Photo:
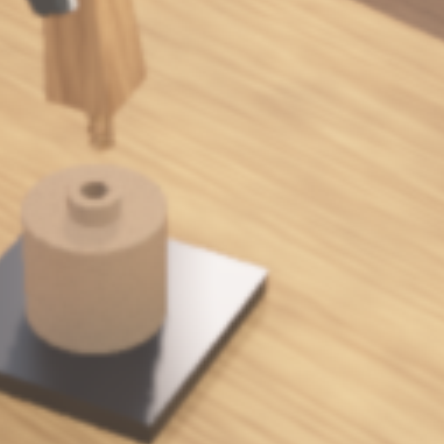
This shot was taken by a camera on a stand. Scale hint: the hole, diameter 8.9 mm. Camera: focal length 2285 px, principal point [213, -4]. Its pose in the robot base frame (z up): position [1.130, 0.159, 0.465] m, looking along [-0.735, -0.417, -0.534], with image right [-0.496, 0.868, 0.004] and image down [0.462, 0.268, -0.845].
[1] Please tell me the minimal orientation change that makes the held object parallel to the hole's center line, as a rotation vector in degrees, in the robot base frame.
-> [-2, -4, 0]
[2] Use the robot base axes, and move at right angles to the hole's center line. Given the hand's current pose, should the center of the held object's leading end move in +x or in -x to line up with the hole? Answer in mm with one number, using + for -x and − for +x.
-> 0.3
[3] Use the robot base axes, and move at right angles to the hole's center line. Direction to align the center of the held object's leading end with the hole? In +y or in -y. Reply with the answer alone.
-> -y
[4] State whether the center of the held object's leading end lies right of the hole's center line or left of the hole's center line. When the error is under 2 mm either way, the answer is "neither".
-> Right
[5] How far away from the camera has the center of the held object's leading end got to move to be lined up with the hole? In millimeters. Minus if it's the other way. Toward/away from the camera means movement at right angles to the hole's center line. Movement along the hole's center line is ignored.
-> 2.1
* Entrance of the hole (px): [94, 190]
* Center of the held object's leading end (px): [102, 144]
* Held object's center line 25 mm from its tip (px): [95, 77]
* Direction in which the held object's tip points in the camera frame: [0.06, 0.82, 0.57]
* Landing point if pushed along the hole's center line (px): [103, 194]
